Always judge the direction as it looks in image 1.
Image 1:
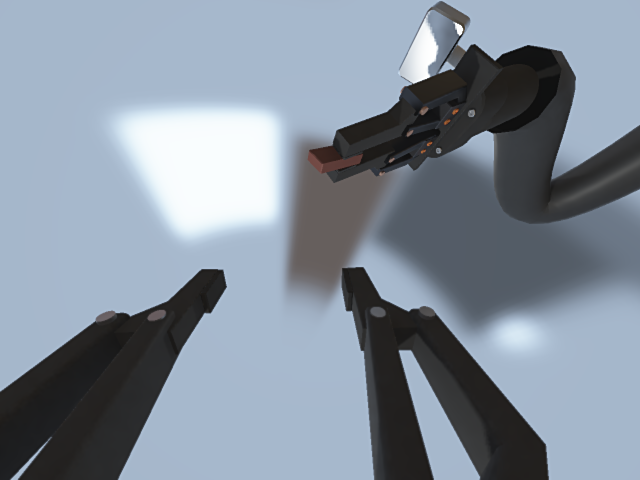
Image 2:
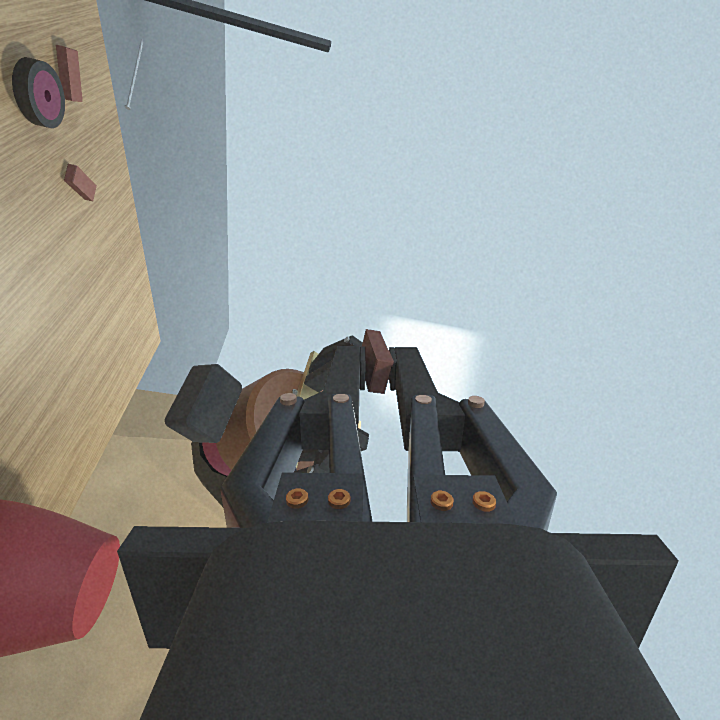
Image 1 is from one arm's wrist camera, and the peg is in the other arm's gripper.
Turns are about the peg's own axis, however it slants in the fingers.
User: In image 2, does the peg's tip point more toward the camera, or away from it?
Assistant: away
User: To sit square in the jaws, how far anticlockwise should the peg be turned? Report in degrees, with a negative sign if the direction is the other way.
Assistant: -12
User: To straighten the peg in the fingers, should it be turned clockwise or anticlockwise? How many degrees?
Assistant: clockwise, 12°
